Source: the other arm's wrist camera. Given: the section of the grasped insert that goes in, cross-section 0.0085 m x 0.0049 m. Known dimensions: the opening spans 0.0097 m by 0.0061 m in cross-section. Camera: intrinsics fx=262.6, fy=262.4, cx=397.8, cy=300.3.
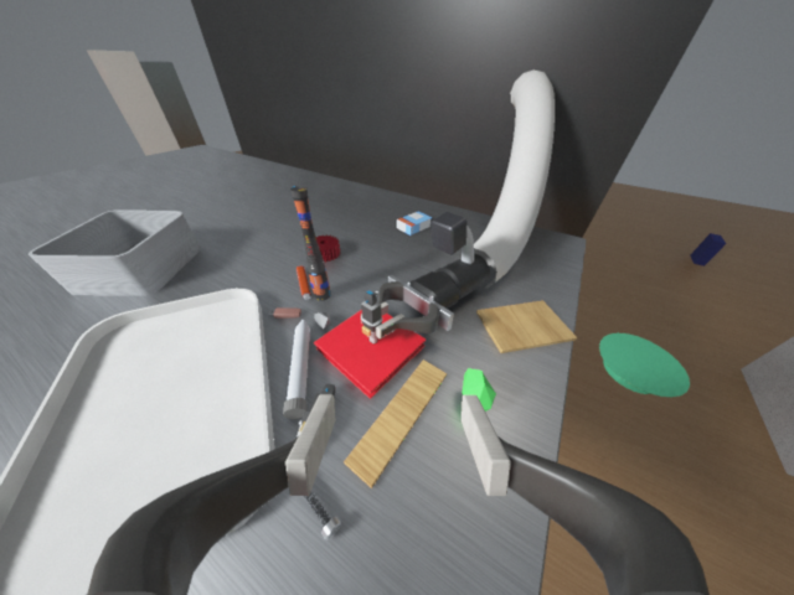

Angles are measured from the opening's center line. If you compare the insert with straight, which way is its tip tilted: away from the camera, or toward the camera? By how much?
Toward the camera, 6 degrees
